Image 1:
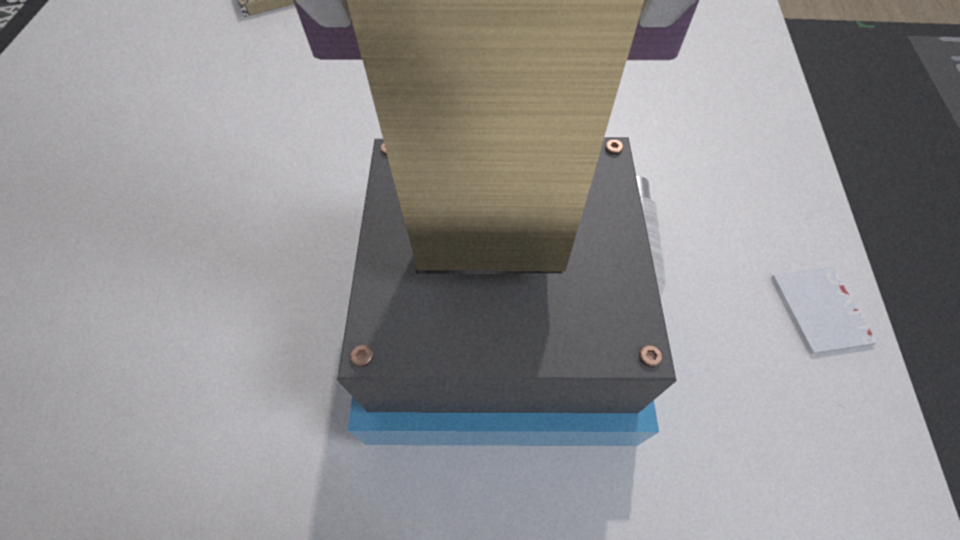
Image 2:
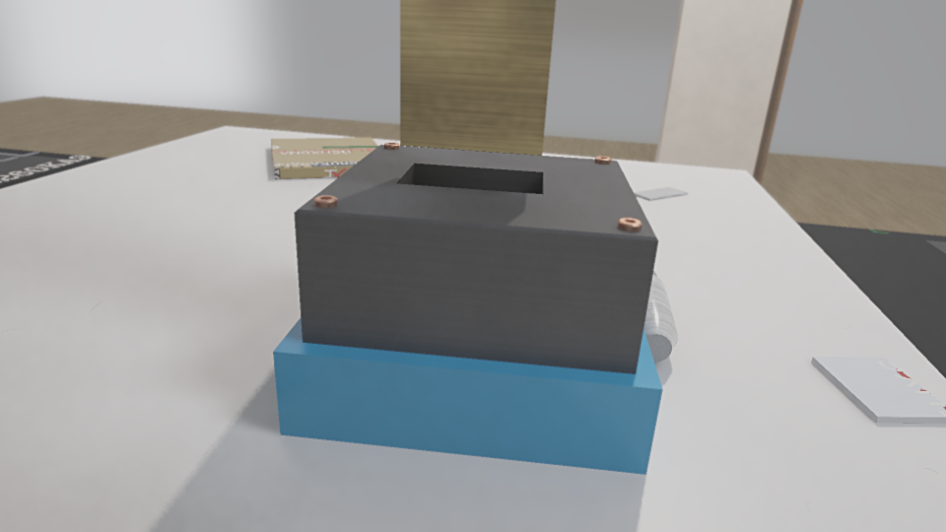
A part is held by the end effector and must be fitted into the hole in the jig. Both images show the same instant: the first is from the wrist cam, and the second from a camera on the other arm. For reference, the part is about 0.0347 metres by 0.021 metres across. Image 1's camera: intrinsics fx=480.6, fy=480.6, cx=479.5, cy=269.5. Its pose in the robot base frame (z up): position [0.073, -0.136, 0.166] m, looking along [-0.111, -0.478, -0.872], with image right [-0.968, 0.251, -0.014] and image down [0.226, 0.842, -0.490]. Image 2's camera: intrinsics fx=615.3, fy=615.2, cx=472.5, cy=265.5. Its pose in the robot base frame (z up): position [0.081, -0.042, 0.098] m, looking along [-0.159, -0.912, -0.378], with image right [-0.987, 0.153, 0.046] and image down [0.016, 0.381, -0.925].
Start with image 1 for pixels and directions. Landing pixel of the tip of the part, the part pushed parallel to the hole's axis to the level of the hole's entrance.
(491, 256)
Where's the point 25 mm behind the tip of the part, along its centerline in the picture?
(492, 163)
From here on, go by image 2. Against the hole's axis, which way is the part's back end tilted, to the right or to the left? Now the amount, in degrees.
0°
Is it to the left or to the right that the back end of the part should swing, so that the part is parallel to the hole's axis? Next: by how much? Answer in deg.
0°
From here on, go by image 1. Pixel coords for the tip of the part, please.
(491, 233)
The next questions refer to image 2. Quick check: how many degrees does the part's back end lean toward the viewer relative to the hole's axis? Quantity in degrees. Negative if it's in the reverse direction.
0
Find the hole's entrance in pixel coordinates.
(473, 177)
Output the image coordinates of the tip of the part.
(475, 142)
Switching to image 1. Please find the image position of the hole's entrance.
(489, 234)
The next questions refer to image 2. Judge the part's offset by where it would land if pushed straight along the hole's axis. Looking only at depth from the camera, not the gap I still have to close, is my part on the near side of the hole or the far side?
It's on the near side.
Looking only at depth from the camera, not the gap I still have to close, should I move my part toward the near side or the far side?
Toward the far side.
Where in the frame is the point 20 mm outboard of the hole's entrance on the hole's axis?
(477, 103)
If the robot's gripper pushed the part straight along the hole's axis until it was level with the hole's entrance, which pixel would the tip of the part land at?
(473, 184)
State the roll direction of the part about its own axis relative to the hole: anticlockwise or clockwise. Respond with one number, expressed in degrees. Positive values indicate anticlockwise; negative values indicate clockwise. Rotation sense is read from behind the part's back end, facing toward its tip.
-1
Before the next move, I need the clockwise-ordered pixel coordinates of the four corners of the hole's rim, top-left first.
(414, 163), (543, 172), (543, 194), (395, 183)
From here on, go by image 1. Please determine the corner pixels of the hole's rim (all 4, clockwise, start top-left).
(422, 198), (556, 198), (562, 273), (415, 273)
